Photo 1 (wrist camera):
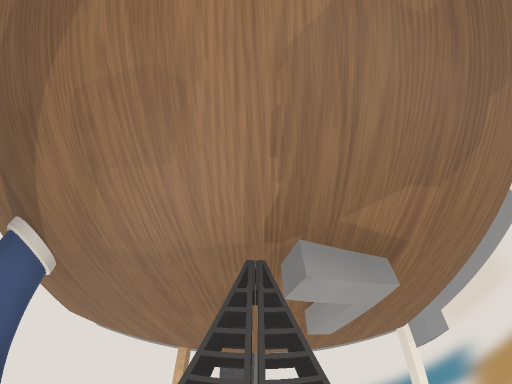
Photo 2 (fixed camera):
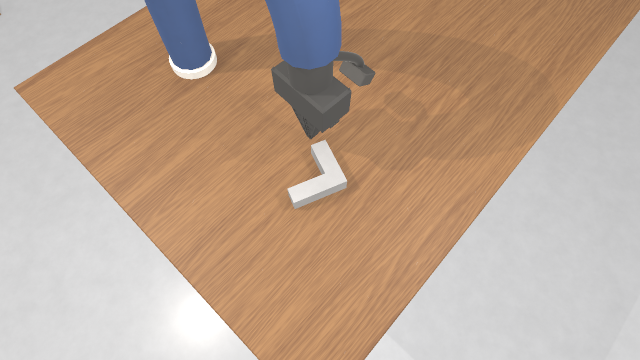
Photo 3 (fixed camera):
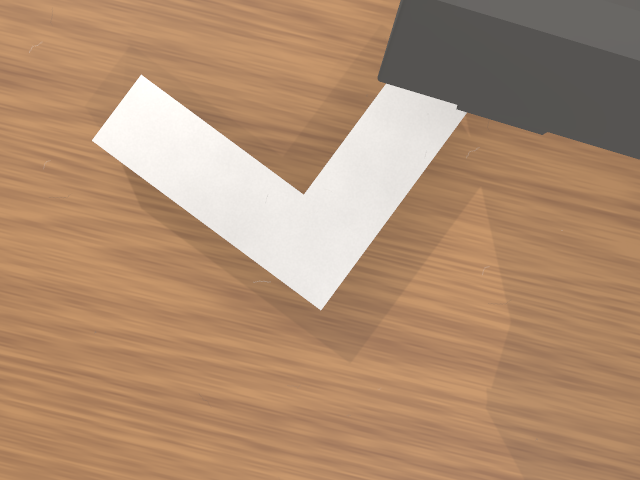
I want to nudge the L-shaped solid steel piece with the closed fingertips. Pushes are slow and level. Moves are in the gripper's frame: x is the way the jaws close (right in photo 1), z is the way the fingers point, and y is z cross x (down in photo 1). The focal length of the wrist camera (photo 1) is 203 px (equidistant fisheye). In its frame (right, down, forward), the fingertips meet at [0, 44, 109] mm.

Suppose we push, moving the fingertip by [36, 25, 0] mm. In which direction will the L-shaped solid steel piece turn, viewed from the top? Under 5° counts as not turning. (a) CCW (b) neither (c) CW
b

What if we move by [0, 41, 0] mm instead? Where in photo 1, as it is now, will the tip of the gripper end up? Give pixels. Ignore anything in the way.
[255, 301]

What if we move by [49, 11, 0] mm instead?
[333, 276]

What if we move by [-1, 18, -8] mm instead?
[253, 296]

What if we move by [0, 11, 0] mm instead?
[255, 280]

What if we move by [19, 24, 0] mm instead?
[285, 289]

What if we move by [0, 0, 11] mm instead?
[255, 254]

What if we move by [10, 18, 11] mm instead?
[270, 271]
